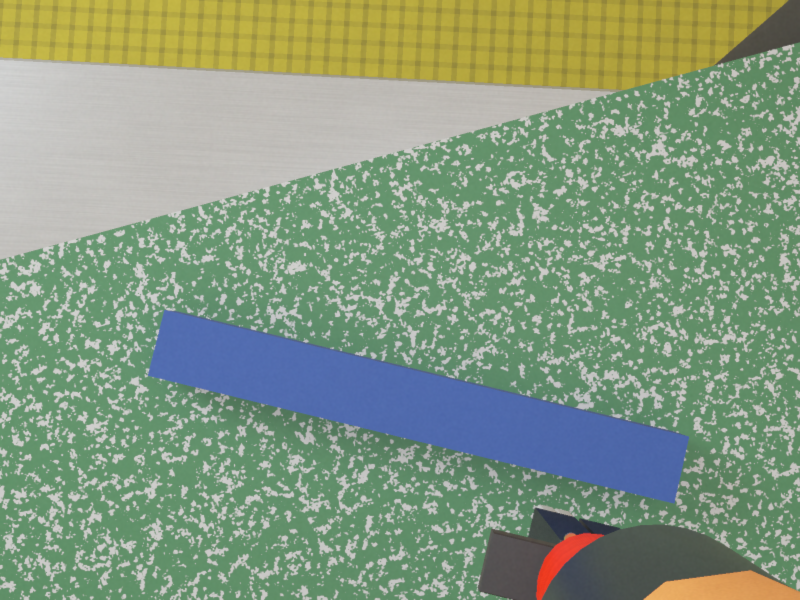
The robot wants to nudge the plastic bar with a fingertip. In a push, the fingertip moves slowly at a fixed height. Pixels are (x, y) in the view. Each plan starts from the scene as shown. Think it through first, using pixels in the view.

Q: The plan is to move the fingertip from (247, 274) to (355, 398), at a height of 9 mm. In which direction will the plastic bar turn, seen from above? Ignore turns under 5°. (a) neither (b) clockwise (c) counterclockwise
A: Center of mass: (417, 404)
Looking along the push, its line passes 22 mm right of the center of mass.
Pushing on the right turns it counterclockwise.
Answer: c

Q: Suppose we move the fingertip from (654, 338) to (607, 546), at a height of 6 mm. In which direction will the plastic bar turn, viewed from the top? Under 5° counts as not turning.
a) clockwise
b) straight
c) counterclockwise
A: Center of mass: (417, 404)
Looking along the push, its line passes 112 mm left of the center of mass.
Pushing on the left turns it clockwise.
Answer: a

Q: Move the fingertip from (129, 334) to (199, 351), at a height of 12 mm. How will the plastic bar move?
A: Center of mass: (417, 404)
The line of the push goes through the center of mass.
That leaves almost no lever to turn it.
Answer: It slides along with almost no turn.

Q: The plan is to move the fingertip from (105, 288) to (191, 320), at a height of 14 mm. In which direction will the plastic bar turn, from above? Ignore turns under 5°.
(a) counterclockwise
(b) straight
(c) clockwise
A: Center of mass: (417, 404)
The line of the push goes through the center of mass.
That leaves almost no lever to turn it.
Answer: b

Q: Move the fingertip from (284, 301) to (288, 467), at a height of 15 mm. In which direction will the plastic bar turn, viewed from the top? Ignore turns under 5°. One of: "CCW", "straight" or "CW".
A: Center of mass: (417, 404)
Looking along the push, its line passes 66 mm right of the center of mass.
Pushing on the right turns it counterclockwise.
Answer: CCW

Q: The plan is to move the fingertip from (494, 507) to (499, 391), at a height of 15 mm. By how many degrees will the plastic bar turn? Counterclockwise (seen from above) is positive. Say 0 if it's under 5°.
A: Center of mass: (417, 404)
Looking along the push, its line passes 41 mm right of the center of mass.
Pushing on the right turns it counterclockwise.
Answer: 16

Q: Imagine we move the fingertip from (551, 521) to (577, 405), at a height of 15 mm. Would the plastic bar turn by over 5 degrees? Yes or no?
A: Center of mass: (417, 404)
Looking along the push, its line passes 79 mm right of the center of mass.
Pushing on the right turns it counterclockwise.
Answer: Yes
